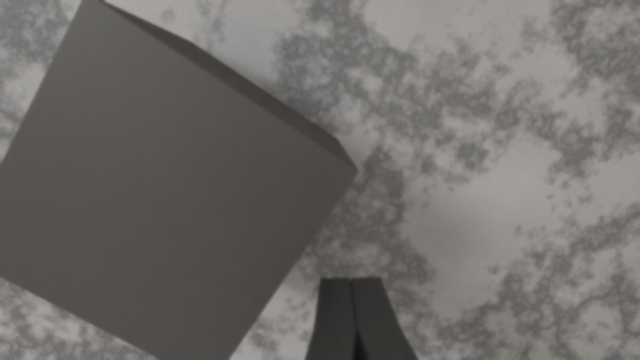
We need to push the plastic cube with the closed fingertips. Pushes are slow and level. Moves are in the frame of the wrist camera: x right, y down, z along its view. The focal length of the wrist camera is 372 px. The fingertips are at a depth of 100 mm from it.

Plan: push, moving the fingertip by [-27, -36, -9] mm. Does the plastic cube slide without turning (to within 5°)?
No
